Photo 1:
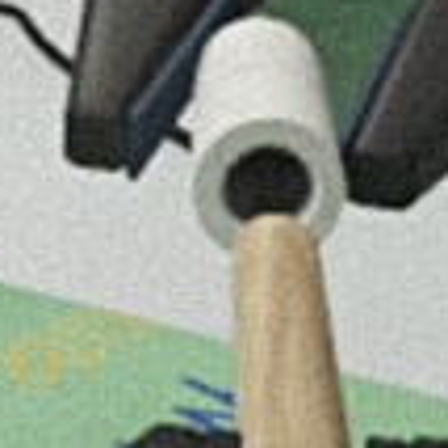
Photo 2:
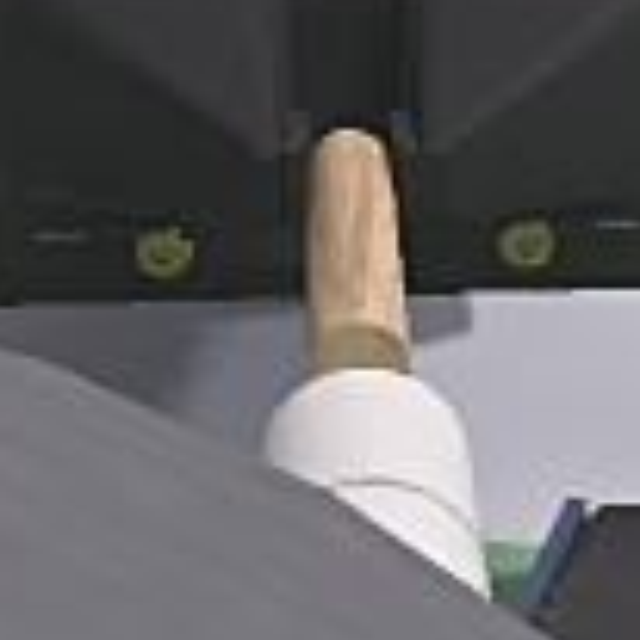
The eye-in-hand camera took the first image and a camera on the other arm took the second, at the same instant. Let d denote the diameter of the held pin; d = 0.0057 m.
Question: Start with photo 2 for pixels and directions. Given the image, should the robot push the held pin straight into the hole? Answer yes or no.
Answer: Yes. It's lined up and straight, so guide it straight in.
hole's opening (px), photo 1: x=268, y=191
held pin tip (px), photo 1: x=275, y=258
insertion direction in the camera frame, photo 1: [0.03, -0.29, 0.96]
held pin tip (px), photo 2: x=359, y=370
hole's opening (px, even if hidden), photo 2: x=363, y=466
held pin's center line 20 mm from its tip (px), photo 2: x=354, y=266
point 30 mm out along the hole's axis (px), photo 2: x=355, y=288
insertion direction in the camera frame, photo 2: [0.22, 0.28, -0.94]
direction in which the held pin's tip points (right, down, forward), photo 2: [0.22, 0.28, -0.94]
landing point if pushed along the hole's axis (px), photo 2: x=363, y=466
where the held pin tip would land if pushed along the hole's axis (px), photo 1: x=268, y=191
